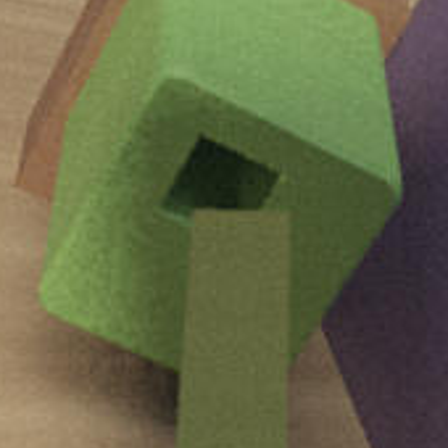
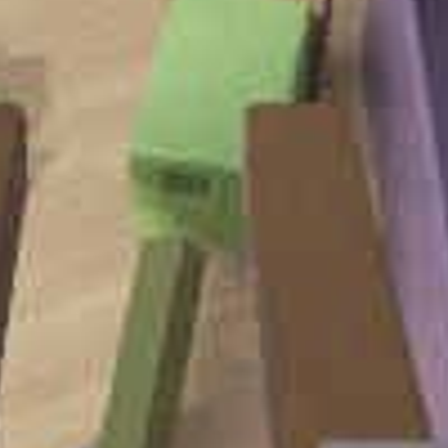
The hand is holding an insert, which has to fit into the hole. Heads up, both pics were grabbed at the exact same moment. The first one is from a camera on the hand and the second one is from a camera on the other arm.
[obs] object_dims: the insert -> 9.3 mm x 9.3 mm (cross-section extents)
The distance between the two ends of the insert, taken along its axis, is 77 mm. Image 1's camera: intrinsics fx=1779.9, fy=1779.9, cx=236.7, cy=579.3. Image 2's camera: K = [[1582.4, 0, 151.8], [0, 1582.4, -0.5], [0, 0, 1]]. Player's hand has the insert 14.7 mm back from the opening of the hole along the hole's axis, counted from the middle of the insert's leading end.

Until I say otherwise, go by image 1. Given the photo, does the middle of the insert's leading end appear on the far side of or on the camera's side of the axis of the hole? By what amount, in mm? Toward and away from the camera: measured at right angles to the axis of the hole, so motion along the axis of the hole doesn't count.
1.7 mm to the camera's side
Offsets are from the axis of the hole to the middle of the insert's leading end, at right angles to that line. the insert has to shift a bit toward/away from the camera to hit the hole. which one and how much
away, 1.7 mm
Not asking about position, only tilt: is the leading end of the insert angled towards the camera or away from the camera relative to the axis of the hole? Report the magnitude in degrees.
7° towards
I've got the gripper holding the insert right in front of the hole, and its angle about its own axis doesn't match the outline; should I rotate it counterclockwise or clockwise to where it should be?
Rotate it 28° clockwise.
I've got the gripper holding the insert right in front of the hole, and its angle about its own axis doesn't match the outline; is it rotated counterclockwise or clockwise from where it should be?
It's rotated 28° counterclockwise from where it should be.
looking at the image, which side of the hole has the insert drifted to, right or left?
right
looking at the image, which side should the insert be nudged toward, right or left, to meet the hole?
left
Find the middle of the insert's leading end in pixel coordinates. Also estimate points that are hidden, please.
(241, 248)
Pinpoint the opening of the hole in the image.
(220, 192)
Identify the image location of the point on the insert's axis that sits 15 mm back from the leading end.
(237, 347)
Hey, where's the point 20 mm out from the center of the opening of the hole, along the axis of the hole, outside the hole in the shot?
(218, 291)
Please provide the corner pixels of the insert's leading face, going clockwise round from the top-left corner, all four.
(193, 208), (289, 209), (288, 287), (195, 285)
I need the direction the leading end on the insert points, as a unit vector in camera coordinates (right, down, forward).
[0.03, -0.73, 0.68]
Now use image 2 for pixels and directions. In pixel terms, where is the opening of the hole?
(186, 186)
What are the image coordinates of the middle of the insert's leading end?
(175, 246)
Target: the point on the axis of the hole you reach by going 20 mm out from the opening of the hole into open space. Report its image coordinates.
(163, 276)
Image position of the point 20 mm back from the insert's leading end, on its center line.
(155, 347)
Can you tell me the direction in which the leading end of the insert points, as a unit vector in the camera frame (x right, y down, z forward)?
[0.19, -0.85, 0.49]
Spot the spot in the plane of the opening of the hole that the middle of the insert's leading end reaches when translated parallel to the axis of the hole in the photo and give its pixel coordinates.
(192, 181)
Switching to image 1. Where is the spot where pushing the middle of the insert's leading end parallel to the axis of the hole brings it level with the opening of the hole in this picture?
(241, 178)
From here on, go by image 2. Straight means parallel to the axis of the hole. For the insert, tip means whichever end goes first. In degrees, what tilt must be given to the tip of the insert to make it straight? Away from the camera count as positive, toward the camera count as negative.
+7°
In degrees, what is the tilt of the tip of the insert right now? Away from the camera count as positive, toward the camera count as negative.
-7°
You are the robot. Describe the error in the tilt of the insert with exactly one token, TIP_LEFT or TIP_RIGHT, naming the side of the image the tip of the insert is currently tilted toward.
TIP_LEFT
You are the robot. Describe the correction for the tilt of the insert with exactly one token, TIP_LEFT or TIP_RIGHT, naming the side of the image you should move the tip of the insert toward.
TIP_RIGHT
